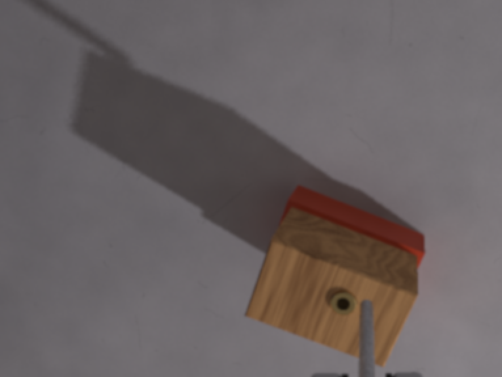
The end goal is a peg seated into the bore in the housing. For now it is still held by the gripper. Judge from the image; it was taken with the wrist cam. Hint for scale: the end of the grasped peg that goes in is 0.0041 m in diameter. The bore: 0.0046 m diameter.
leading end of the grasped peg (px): [366, 305]
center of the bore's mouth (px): [343, 304]
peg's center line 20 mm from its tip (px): [366, 342]
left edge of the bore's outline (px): [336, 302]
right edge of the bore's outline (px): [350, 305]
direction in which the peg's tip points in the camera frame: [-0.02, -0.44, 0.90]
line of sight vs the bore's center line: 27°
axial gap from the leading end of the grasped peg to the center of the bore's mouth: 10.7 mm
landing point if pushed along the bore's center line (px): [368, 290]

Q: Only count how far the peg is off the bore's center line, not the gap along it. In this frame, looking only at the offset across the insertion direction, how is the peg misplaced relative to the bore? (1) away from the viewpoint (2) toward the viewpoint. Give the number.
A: 2

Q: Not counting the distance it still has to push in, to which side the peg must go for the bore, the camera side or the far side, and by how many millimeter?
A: To the far side, 6.6 mm.

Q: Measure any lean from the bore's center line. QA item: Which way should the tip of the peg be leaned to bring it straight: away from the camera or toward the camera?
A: The tip should be leaned 3° away from the camera.

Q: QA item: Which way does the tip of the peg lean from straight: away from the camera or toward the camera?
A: The tip leans 3° toward the camera.

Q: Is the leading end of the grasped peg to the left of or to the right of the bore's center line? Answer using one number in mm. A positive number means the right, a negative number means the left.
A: 7.2

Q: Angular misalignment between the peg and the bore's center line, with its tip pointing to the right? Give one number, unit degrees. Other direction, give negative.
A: -5

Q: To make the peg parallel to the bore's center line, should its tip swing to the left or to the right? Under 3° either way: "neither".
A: right
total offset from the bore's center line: 9.8 mm
